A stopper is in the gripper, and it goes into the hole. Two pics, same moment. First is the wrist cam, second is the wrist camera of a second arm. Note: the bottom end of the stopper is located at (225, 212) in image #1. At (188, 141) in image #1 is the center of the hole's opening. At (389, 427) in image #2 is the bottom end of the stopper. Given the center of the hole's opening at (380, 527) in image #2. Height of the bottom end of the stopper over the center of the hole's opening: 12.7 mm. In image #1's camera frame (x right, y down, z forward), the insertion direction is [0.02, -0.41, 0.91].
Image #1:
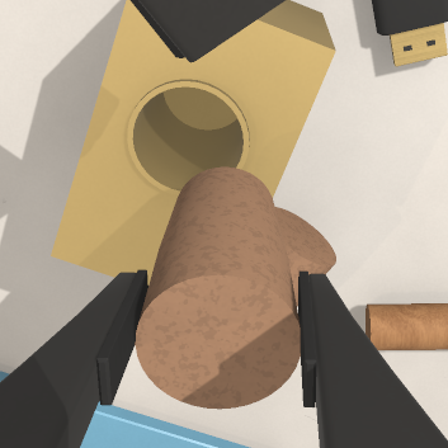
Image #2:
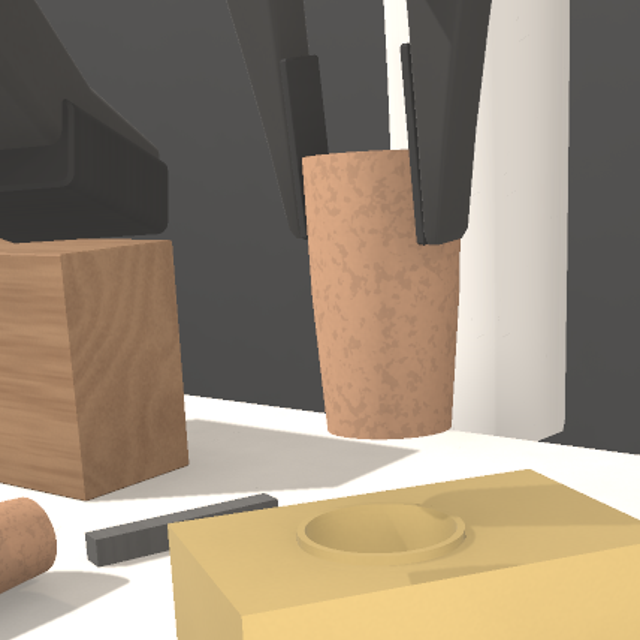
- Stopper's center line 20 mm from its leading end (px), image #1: (222, 263)
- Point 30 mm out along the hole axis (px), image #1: (168, 196)
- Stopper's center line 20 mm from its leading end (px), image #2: (385, 306)
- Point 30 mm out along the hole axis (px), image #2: (374, 338)
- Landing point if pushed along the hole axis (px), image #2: (391, 500)
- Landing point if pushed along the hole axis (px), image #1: (229, 188)

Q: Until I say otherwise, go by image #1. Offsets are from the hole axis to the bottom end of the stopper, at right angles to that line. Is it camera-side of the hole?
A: No.

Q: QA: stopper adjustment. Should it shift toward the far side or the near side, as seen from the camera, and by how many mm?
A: Near side, 8.6 mm

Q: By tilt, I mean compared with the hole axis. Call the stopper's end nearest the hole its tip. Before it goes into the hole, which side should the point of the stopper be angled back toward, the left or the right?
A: It should be angled back toward the right.

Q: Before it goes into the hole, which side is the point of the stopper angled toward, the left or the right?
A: It's angled toward the left.

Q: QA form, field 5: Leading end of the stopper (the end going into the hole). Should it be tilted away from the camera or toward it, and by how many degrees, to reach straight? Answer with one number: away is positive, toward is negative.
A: 2°

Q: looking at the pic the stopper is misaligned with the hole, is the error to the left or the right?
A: to the right

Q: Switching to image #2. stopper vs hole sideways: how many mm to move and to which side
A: 1.9 mm, left

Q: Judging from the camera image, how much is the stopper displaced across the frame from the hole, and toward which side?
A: 1.9 mm toward the right
